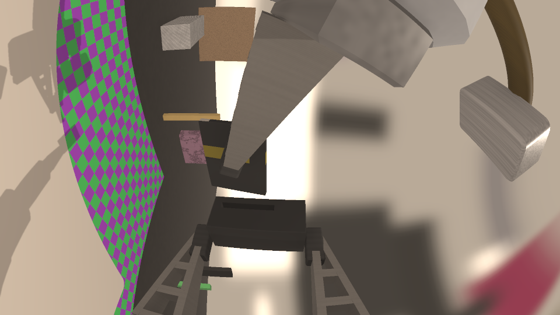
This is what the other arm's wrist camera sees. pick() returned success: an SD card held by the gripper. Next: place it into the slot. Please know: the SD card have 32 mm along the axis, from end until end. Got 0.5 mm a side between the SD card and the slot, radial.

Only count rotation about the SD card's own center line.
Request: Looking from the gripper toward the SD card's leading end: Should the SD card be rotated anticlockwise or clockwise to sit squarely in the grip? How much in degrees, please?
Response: 14° anticlockwise

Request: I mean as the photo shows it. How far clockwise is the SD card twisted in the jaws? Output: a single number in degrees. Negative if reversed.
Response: 14
